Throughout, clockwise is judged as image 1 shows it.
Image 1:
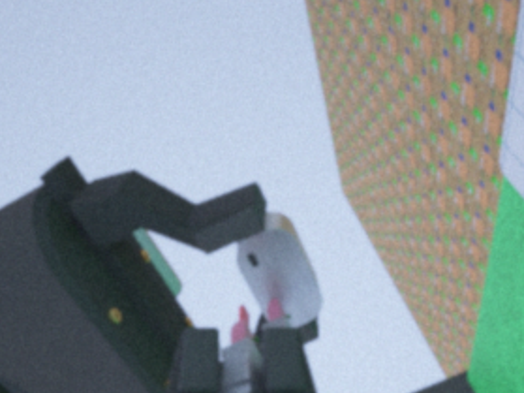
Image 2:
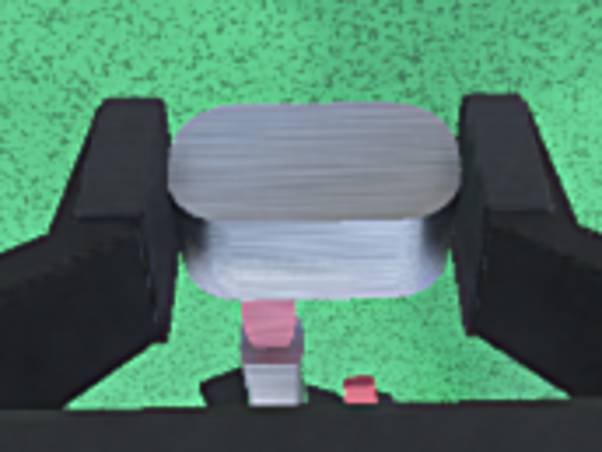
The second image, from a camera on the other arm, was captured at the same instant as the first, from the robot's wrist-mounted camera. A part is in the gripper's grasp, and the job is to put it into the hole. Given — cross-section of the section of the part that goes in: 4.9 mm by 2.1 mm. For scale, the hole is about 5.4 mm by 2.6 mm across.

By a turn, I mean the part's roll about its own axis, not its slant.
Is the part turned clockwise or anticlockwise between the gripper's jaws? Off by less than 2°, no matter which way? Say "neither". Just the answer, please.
anticlockwise
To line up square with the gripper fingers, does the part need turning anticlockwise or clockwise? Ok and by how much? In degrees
clockwise, 26°
